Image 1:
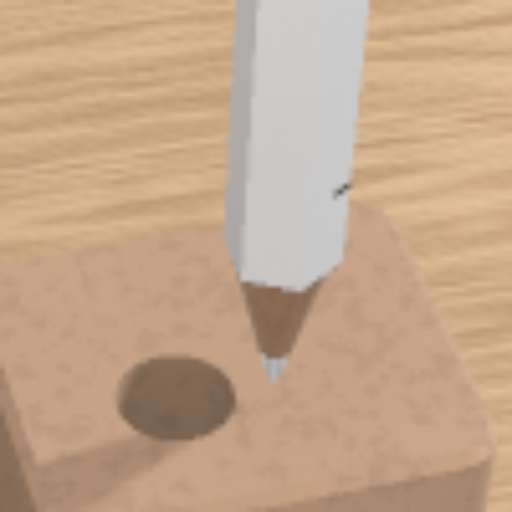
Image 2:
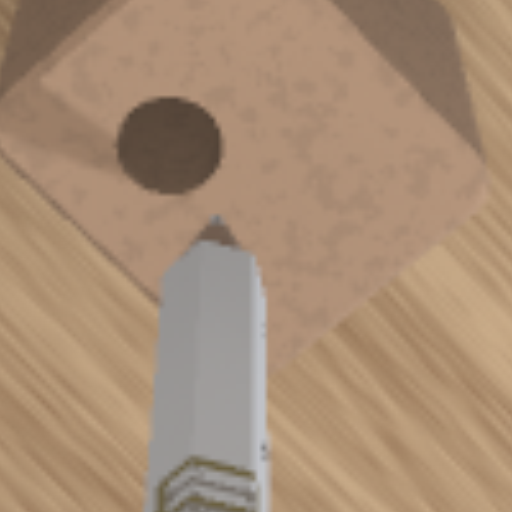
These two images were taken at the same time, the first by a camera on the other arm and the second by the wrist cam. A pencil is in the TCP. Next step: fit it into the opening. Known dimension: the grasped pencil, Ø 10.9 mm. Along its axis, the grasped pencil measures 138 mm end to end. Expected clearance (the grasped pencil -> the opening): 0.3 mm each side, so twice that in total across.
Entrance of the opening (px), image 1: [175, 397]
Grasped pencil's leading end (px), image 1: [273, 376]
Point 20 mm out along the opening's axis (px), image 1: [180, 234]
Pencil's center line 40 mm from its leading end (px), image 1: [300, 19]
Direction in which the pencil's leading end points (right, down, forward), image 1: [-0.01, 0.57, 0.82]
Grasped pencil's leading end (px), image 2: [216, 220]
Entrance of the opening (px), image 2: [169, 146]
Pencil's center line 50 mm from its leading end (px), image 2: [208, 468]
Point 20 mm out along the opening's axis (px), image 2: [163, 227]
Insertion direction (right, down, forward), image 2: [0.00, -0.42, 0.91]
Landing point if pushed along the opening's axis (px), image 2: [216, 212]
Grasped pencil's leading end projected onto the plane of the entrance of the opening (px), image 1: [272, 391]
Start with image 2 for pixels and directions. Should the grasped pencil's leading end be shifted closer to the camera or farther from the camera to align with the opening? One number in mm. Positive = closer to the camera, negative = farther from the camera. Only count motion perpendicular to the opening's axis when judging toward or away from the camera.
7.5
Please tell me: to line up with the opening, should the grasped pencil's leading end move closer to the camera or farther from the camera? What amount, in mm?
Closer, 7.5 mm
